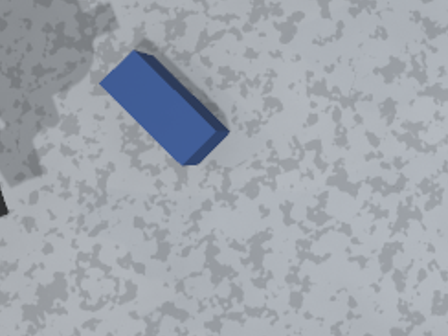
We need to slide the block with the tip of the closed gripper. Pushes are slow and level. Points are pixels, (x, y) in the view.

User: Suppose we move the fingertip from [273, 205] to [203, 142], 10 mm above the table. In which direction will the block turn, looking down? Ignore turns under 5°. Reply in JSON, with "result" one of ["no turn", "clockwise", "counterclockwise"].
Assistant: {"result": "no turn"}
